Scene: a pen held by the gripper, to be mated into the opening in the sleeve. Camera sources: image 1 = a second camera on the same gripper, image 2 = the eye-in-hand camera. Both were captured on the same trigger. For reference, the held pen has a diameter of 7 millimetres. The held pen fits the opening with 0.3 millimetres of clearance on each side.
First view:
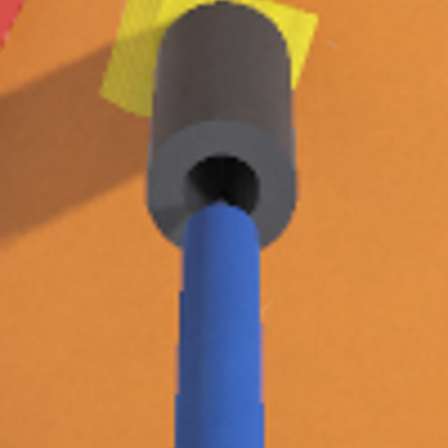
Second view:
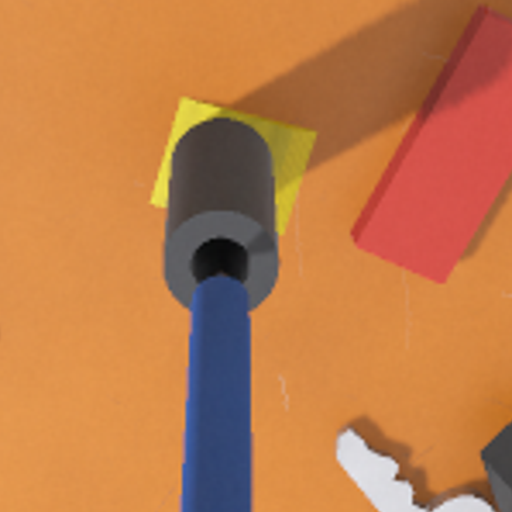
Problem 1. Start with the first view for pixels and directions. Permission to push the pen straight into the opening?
Yes. It's lined up and straight, so slide it straight in.
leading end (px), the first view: (220, 202)
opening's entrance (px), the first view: (221, 191)
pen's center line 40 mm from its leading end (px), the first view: (219, 392)
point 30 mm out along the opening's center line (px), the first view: (219, 325)
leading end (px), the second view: (221, 273)
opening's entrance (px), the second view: (220, 265)
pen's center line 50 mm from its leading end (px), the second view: (217, 470)
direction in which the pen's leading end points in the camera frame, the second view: [-0.06, -0.42, 0.91]
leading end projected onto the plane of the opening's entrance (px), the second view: (221, 265)
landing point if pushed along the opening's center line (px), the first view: (221, 191)
